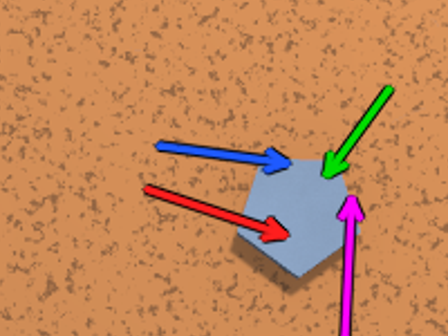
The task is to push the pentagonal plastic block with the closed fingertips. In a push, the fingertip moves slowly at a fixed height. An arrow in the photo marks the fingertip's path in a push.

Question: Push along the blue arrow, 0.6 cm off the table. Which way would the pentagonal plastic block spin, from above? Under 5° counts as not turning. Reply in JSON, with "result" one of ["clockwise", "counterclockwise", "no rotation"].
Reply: {"result": "clockwise"}
